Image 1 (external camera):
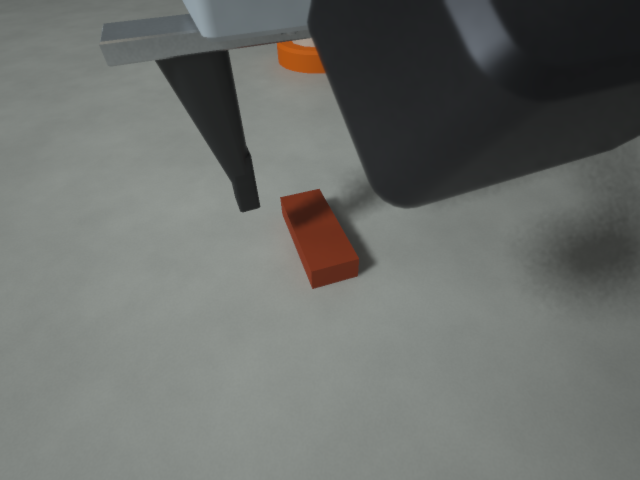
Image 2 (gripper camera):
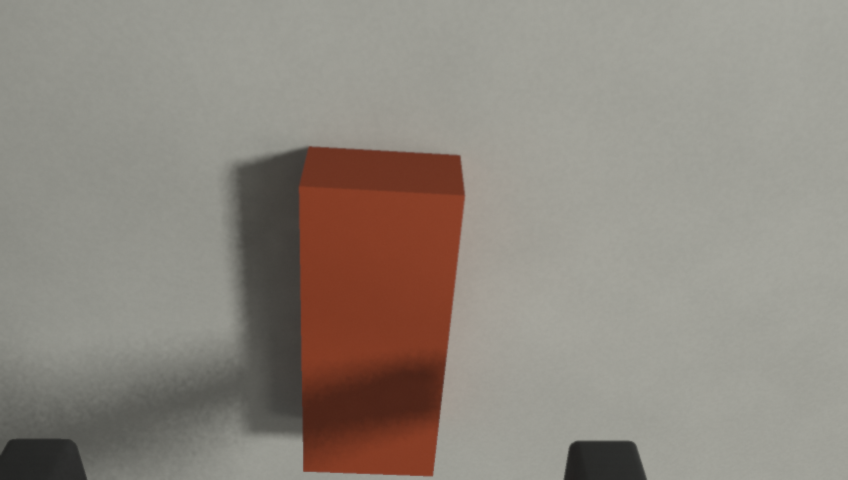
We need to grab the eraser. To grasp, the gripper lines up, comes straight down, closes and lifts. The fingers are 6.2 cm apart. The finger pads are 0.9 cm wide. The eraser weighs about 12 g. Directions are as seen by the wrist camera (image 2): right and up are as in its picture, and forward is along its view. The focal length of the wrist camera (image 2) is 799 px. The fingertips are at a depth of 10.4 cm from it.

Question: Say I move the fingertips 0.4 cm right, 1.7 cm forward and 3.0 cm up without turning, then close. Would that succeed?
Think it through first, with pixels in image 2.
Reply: Open fingertips: (163, 240) and (572, 243)
Their height above the table: 0.4 cm
Way in: clear.
The fingers overlap it by 0.8 cm from their tips.
Width at the pads: 2.2 cm
Once gripped, the pads press on it head-on.
Weight: about 12 g
Center of mass: (376, 324), 1.5 cm horizontally from the middle of where it's gripped
The pads can hold that.
Answer: Yes.

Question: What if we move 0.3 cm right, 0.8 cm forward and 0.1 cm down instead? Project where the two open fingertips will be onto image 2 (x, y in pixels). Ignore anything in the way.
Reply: (130, 459) and (571, 460)

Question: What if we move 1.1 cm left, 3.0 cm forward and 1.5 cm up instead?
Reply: (94, 329) and (467, 332)
